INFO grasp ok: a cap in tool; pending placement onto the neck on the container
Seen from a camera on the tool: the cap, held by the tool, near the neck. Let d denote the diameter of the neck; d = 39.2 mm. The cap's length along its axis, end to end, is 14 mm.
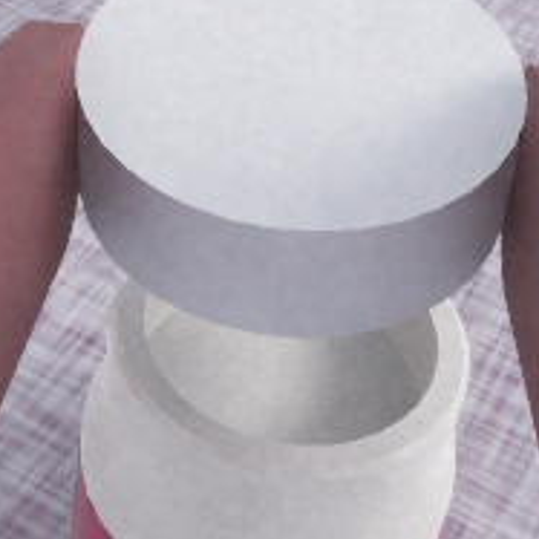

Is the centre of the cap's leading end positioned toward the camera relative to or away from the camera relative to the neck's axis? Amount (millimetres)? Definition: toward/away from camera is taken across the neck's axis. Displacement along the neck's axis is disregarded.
Away, 2 mm

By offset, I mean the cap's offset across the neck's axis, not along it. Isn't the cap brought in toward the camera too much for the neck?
No

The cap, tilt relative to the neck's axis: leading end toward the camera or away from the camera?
Away

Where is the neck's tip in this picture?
(291, 325)

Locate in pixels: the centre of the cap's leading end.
(292, 173)

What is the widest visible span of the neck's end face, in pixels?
349 px

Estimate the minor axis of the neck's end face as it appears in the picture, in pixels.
254 px

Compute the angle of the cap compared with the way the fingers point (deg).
65°

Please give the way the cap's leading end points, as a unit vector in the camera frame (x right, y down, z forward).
[-0.04, 0.80, 0.60]

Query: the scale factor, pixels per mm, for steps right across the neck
9.3

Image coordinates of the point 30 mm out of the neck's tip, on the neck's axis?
(335, 108)

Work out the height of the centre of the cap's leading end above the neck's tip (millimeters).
19 mm

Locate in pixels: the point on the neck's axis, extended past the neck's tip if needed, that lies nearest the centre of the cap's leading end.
(319, 189)

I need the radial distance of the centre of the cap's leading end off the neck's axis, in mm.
3 mm
